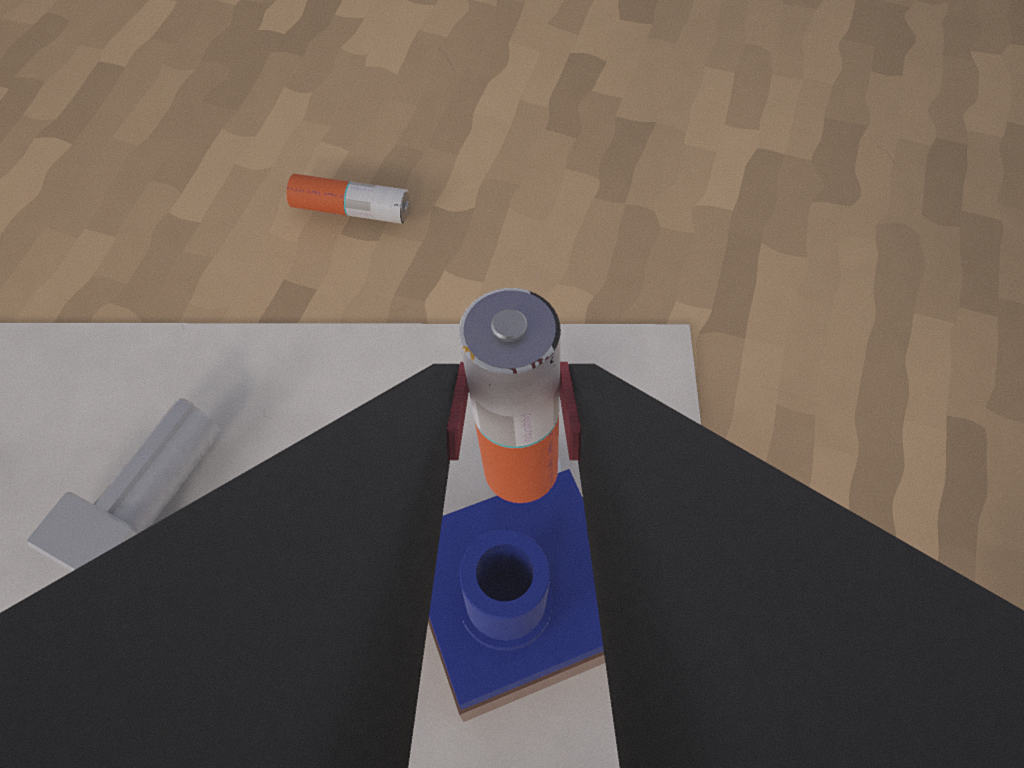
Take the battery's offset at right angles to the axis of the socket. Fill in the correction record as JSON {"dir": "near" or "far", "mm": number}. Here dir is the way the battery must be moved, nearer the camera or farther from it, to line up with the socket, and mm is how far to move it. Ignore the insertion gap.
{"dir": "near", "mm": 4}
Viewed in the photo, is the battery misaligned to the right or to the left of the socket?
Right
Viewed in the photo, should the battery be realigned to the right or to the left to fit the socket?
Left
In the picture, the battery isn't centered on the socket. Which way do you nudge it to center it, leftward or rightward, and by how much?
Leftward, 4 mm
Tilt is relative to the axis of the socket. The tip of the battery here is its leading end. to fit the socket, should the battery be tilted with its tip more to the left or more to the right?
left
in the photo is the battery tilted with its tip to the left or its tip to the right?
right
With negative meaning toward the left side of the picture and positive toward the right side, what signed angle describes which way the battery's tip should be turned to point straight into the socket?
-2°
